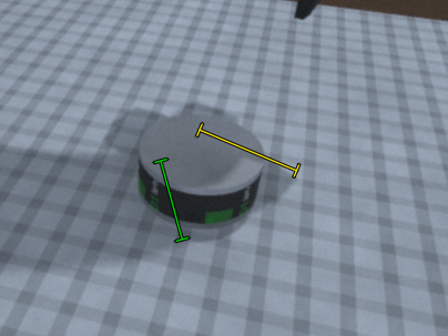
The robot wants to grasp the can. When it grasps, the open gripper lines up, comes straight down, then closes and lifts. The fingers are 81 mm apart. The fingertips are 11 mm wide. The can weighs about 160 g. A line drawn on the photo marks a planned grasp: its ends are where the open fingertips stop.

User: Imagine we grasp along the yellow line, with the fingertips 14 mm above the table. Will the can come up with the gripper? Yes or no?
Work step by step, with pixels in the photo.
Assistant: Open fingertips: (199, 129) and (296, 170)
Way in: clear.
The fingers overlap it by 21 mm from their tips.
They only catch its edge, so the first finger pushes it aside.
Answer: No
